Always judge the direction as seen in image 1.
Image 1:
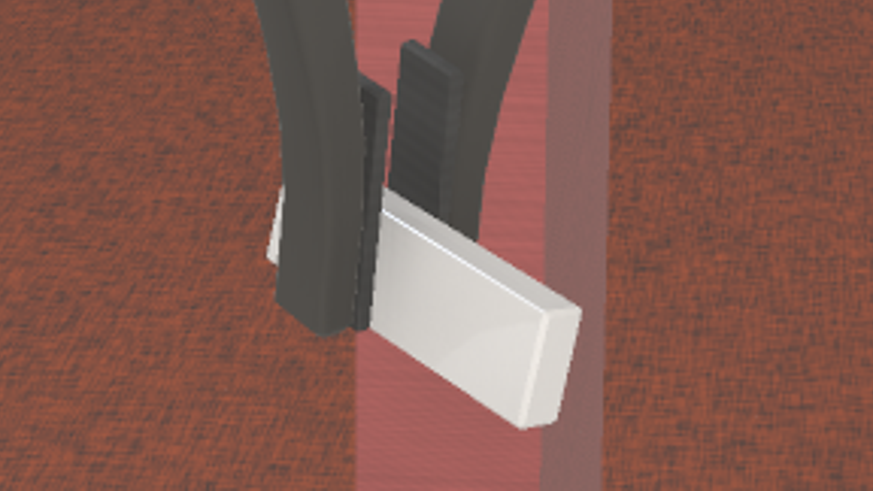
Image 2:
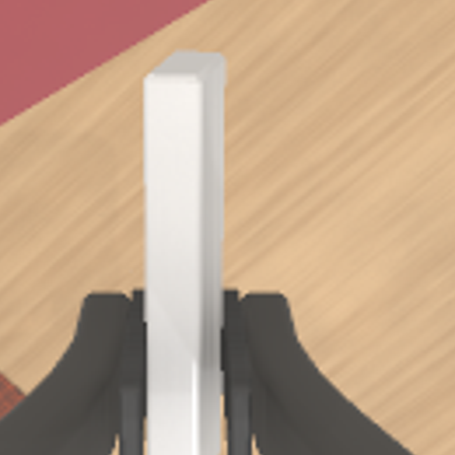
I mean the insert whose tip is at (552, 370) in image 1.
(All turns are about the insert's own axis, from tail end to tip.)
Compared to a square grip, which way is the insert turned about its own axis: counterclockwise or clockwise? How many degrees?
Clockwise, 12 deg
